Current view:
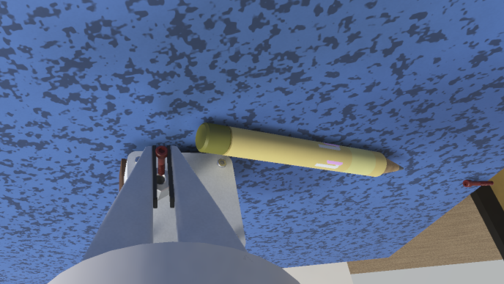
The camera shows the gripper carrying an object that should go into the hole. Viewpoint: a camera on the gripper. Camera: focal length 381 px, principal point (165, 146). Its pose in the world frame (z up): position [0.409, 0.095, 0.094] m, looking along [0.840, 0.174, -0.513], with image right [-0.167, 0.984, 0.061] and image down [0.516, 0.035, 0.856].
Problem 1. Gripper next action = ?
Swing the object's rear end 8° right and 3° away from the camera, pivoting on its tip. Move the object 0.0021 m towards the camera. Then push it straight in.
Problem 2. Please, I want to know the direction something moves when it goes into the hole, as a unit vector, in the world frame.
[1.00, 0.00, 0.00]
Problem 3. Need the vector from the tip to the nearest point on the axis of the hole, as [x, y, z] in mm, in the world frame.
[0.0, -0.4, 2.1]
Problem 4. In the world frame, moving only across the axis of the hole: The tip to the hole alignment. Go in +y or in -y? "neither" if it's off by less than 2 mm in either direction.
neither
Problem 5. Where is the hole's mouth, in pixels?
(160, 178)
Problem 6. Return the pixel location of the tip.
(161, 172)
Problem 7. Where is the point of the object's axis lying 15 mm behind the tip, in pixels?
(161, 154)
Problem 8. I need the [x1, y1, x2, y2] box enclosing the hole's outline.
[154, 174, 165, 183]
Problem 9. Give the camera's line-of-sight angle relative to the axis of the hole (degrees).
28°
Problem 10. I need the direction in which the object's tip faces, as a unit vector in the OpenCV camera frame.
[-0.02, 0.51, 0.86]
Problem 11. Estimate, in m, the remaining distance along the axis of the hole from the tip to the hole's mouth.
0.0017 m
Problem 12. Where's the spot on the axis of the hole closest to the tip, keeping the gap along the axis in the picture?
(160, 177)
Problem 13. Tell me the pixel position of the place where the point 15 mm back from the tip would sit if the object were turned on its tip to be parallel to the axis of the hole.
(167, 154)
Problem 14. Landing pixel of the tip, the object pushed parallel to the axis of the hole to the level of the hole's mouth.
(160, 174)
